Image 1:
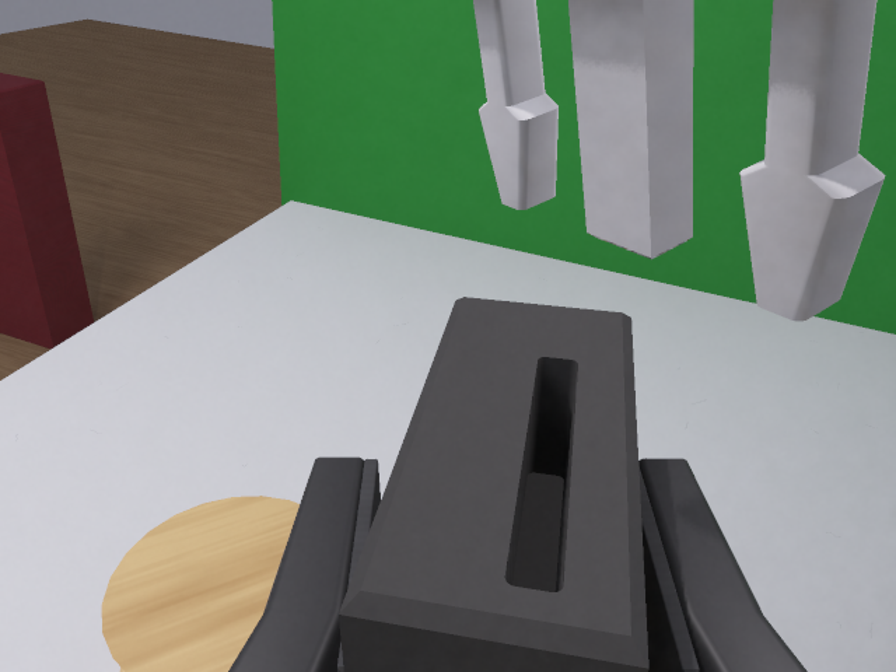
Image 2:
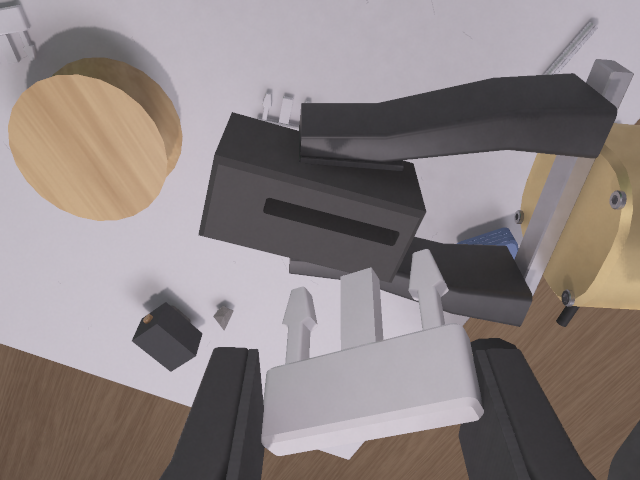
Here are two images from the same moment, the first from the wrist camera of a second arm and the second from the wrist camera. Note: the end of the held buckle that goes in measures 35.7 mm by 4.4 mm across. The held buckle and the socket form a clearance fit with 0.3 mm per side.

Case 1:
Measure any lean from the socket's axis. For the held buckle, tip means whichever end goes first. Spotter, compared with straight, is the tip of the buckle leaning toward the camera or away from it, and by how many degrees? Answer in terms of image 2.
Toward the camera, 10°
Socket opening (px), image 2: (332, 222)
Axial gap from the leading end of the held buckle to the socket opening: 0.0266 m
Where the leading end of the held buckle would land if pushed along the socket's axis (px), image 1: (599, 489)
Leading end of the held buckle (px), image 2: (360, 276)

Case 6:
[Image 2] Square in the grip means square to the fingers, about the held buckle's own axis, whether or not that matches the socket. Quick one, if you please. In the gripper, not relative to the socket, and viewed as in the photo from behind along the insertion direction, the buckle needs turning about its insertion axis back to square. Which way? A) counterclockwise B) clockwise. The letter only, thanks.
B

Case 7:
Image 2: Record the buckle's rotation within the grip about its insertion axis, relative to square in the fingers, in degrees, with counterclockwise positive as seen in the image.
+26°
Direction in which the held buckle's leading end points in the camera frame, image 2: [0.03, -0.71, 0.70]
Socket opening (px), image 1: (548, 451)

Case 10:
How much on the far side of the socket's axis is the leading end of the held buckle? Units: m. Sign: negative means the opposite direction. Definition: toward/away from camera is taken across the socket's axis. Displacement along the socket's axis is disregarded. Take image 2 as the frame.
-0.0034

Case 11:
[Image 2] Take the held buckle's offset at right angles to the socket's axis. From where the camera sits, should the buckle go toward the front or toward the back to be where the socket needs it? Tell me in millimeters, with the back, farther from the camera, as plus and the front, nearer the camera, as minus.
+3.4 mm

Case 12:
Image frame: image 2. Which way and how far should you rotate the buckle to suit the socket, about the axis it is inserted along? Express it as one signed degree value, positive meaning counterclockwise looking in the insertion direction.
-43°

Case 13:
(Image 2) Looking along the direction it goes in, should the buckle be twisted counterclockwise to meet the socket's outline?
No.

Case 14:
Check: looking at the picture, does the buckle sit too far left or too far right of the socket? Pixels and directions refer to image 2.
Too far right

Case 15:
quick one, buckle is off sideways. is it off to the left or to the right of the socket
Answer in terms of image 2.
to the right
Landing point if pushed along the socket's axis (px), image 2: (355, 210)

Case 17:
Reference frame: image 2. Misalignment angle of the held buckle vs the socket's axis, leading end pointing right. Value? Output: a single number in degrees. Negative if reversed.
1
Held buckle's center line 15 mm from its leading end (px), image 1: (630, 45)
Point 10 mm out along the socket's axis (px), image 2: (331, 244)
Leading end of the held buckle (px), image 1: (638, 240)
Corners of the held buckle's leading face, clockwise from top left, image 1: (498, 202), (535, 187), (845, 296), (800, 323)
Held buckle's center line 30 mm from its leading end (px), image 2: (364, 406)
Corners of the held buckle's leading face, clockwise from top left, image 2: (290, 290), (428, 248), (435, 261), (299, 301)
